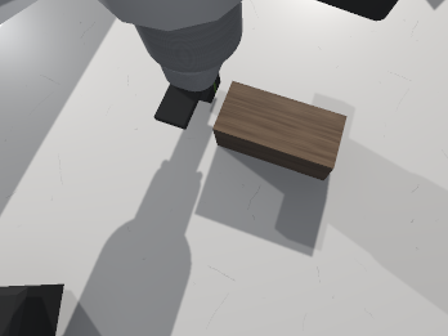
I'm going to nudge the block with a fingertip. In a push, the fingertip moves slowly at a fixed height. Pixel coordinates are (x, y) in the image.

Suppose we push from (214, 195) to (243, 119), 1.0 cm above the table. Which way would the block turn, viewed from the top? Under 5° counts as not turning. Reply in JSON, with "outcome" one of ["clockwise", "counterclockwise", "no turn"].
{"outcome": "clockwise"}
